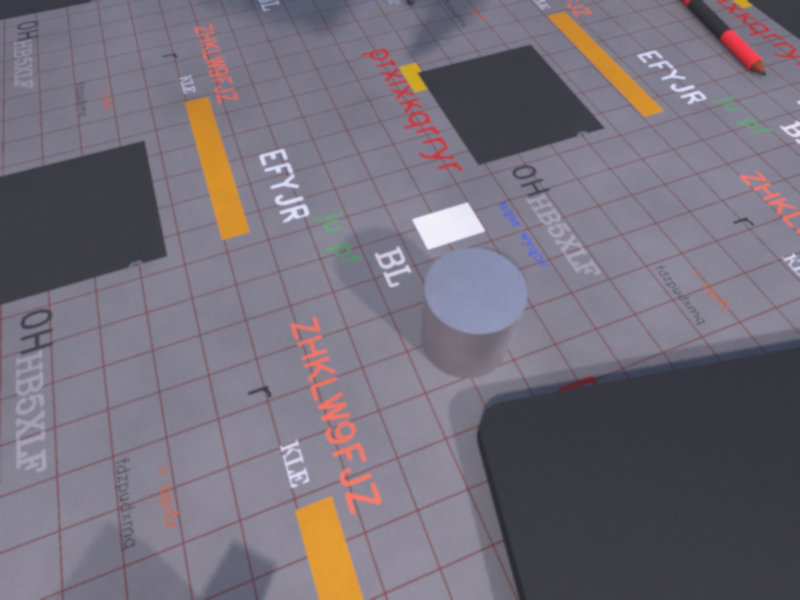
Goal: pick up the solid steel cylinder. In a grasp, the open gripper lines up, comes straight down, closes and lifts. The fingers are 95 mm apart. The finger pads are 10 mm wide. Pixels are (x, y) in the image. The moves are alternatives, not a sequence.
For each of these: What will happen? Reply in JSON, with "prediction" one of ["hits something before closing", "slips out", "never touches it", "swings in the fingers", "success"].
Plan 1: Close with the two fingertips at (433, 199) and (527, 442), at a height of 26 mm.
{"prediction": "success"}
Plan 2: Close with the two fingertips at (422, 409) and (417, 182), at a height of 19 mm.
{"prediction": "slips out"}
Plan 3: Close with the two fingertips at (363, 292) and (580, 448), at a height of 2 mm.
{"prediction": "hits something before closing"}
